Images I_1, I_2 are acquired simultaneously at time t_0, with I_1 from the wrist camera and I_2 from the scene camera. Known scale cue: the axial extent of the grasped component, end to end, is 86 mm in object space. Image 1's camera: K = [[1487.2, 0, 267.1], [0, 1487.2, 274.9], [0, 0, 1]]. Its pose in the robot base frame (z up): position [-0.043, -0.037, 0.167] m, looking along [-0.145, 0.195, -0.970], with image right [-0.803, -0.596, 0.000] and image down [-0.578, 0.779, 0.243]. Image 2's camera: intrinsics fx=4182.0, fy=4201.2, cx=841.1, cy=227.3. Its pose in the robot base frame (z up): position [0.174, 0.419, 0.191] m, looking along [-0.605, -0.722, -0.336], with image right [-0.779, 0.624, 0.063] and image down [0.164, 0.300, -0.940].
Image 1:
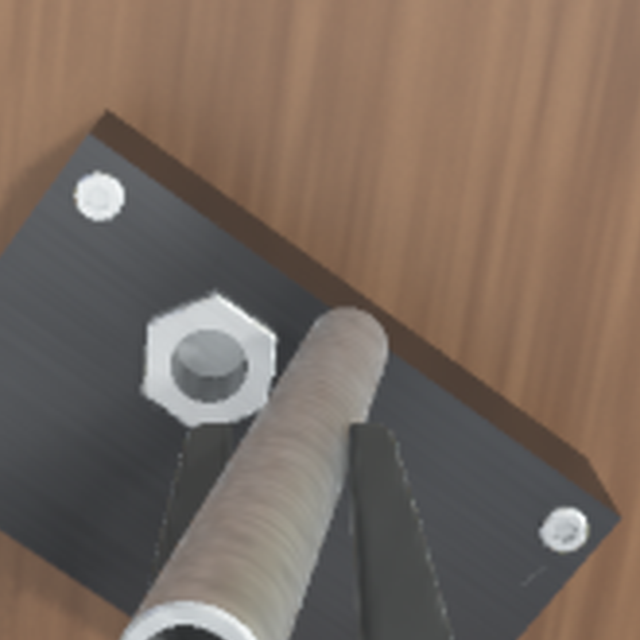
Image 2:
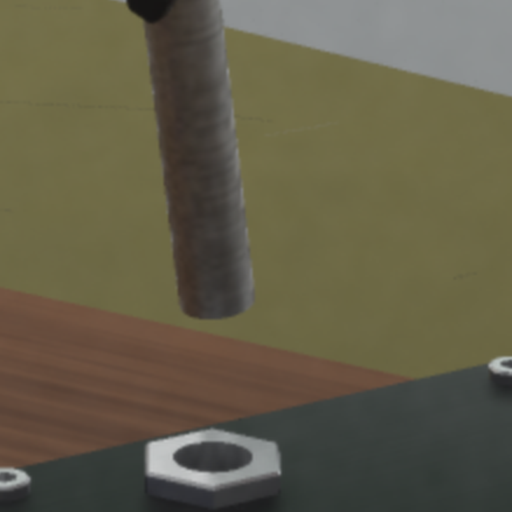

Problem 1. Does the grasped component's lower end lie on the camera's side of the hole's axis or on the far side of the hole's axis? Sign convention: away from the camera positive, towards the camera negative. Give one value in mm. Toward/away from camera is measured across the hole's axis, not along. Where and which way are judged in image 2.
17.7

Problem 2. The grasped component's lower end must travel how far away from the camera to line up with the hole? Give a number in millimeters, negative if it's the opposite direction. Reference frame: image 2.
-17.7

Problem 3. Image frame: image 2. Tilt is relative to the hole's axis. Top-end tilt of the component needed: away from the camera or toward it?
The top end needs tilting 7° away from the camera.

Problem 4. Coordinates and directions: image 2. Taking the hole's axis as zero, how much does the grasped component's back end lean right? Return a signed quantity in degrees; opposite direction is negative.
-7

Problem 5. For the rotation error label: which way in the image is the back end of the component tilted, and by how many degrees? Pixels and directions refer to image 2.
Left, 7°

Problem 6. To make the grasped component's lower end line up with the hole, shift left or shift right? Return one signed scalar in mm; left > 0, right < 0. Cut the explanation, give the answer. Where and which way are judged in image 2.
0.3
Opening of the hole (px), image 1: (208, 366)
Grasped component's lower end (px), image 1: (347, 347)
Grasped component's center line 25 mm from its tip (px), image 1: (320, 405)
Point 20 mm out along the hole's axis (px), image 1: (202, 420)
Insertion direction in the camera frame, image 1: [0.00, -0.24, 0.97]
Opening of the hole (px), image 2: (212, 456)
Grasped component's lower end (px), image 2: (217, 301)
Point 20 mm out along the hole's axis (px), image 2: (214, 302)
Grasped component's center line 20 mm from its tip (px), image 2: (199, 157)
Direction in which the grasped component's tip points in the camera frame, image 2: [0.04, 0.89, 0.46]
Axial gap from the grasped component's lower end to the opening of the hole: 13.4 mm
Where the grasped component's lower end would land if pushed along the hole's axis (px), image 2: (216, 401)
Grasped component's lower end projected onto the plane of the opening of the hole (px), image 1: (341, 316)

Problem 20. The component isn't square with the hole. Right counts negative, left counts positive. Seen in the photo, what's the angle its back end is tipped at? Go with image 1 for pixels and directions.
9°

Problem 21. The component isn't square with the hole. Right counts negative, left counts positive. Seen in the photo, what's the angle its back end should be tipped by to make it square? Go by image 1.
-9°
